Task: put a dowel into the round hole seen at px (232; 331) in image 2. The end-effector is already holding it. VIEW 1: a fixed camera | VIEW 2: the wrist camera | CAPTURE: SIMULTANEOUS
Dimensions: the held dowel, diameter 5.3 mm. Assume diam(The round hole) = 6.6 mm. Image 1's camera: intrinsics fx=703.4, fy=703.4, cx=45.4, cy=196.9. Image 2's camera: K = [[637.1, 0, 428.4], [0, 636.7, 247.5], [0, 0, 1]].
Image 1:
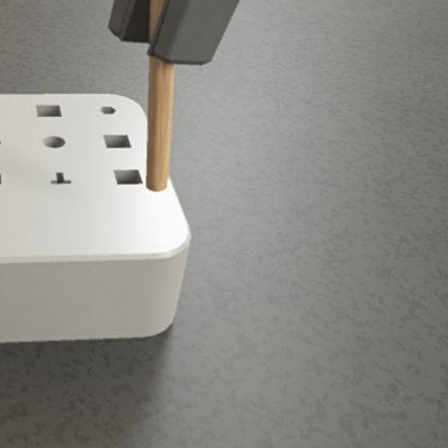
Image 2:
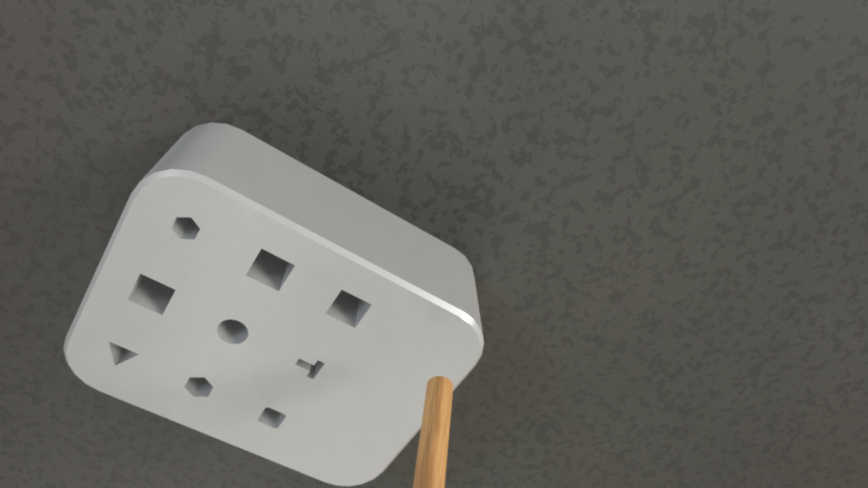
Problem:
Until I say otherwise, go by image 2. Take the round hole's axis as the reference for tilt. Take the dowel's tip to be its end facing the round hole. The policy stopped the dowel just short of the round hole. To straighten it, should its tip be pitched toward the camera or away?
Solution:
Its tip should be pitched away from the camera.

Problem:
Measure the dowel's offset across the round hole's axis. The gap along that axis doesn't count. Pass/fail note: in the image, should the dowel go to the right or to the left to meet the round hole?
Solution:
To the left

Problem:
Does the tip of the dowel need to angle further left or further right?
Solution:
Further left

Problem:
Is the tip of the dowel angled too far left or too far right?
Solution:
Too far right
